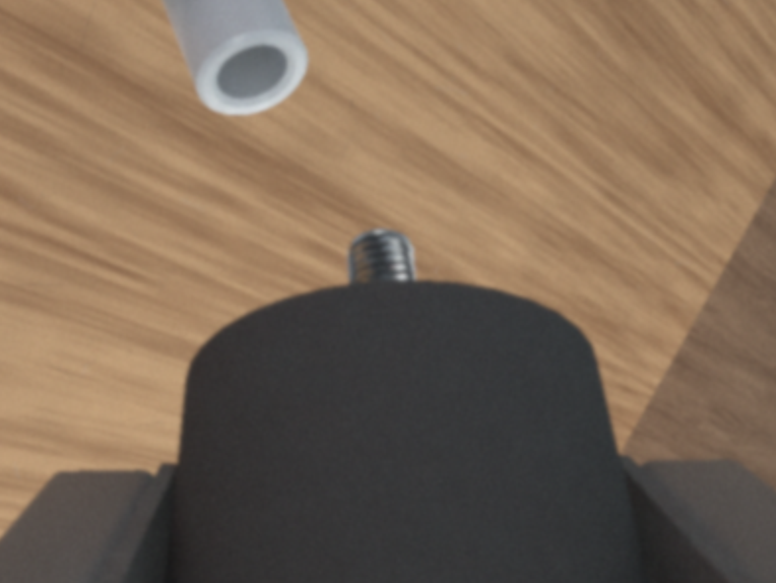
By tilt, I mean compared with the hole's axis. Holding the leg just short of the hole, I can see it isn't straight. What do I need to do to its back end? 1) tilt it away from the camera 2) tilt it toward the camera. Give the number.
1

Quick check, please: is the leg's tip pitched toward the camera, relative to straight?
No

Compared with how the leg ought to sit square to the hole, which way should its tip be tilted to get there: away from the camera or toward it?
Toward it

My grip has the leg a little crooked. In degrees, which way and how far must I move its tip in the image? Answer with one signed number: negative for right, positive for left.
17°

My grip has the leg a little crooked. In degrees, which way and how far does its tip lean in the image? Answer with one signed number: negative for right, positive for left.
-17°

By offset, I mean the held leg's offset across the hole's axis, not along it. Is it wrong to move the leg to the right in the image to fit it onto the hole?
Yes

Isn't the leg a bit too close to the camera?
No

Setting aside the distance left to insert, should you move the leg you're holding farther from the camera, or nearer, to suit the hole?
Nearer
